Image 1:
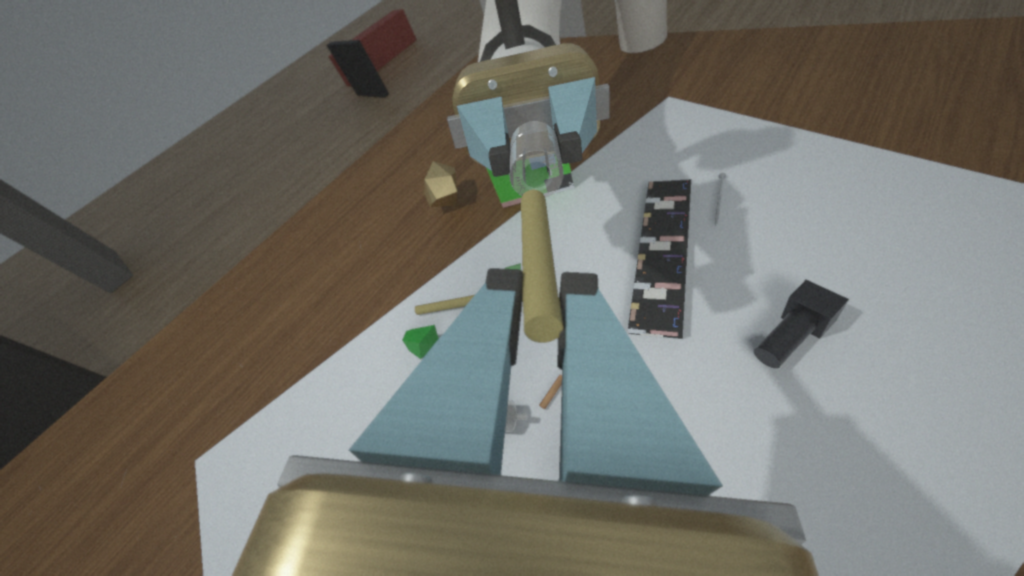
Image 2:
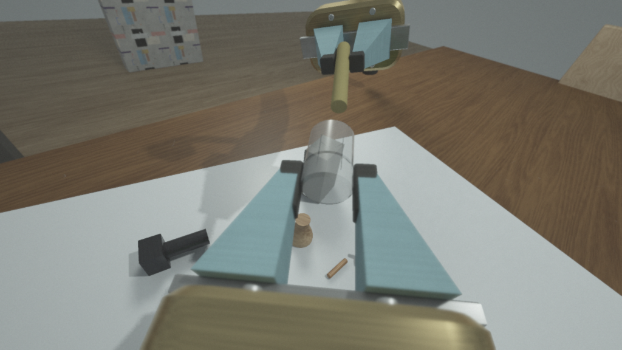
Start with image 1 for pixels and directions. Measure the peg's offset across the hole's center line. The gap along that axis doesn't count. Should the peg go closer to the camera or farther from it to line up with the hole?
Farther

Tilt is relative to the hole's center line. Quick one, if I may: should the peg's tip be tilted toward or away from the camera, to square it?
Toward

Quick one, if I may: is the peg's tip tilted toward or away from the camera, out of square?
Away

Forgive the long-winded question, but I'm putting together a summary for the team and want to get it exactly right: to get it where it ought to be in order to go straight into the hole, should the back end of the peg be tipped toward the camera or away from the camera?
Away

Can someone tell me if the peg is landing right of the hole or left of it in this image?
It's landing left of it.
